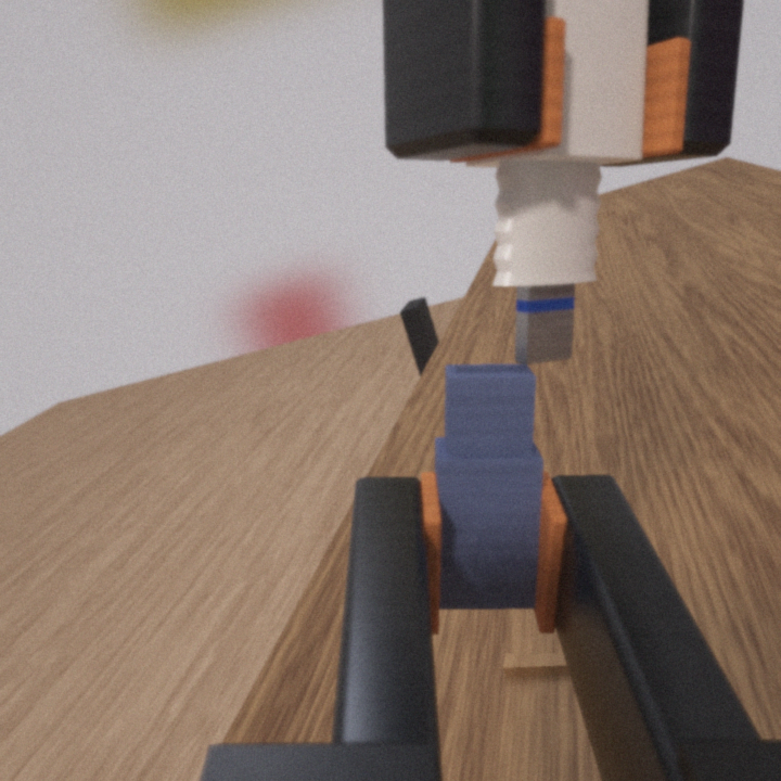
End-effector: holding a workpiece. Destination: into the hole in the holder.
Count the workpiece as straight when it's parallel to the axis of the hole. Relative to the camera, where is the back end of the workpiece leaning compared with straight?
Away from the camera
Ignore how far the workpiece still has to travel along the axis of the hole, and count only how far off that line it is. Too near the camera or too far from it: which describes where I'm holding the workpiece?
Too far from it.
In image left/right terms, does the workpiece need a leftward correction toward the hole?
Yes
